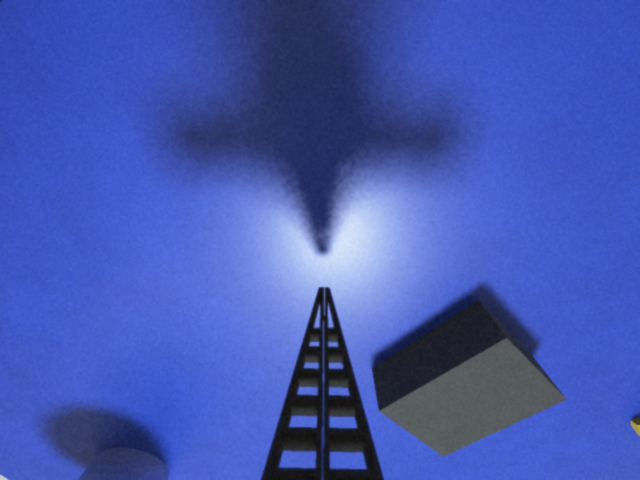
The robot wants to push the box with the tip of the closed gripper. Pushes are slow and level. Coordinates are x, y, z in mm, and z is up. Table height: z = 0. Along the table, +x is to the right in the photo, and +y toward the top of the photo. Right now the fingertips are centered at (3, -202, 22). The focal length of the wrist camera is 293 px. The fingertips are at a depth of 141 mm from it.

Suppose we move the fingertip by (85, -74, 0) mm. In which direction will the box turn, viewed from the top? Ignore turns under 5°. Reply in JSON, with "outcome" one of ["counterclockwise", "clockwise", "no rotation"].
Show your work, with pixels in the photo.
The push goes from (324, 291) to (468, 395).
In the photo, it goes mostly right.
The center of mass is at (460, 382). Projected to the push's height, it's at (465, 393).
The push's line passes through the center of mass.
Pushing right, through the center of mass, slides it with almost no turn.
Answer: {"outcome": "no rotation"}
